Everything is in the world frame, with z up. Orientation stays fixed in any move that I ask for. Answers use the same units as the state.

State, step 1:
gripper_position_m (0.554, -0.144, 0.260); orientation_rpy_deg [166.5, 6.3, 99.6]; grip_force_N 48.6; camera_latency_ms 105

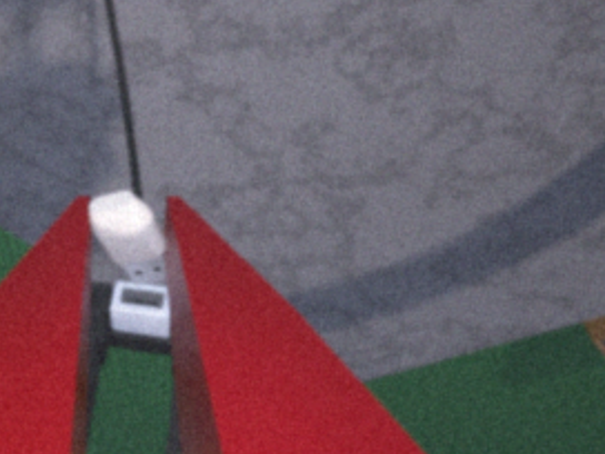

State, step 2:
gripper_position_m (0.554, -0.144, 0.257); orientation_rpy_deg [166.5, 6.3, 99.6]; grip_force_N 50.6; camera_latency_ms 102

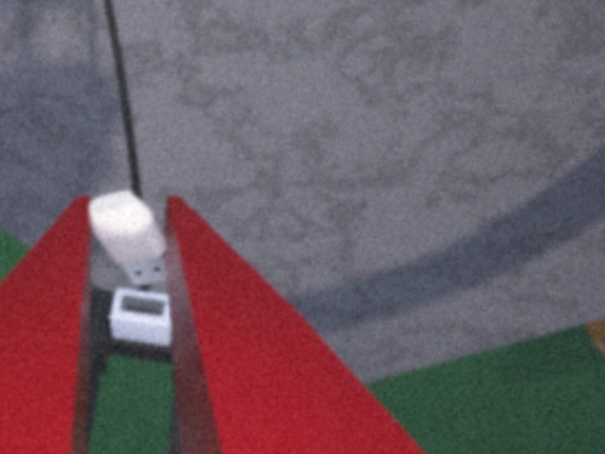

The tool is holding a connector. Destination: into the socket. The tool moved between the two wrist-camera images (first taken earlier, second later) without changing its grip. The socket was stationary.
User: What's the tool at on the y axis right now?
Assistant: -0.144
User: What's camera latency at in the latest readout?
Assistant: 102 ms
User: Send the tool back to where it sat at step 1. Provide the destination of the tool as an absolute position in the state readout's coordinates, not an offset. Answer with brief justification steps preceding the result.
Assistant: Now at (0.554, -0.144, 0.257)
Move by (0.000, 0.000, 0.003)
x: 0.554 + 0.000 = 0.554
y: -0.144 + 0.000 = -0.144
z: 0.257 + 0.003 = 0.260
Answer: (0.554, -0.144, 0.260)
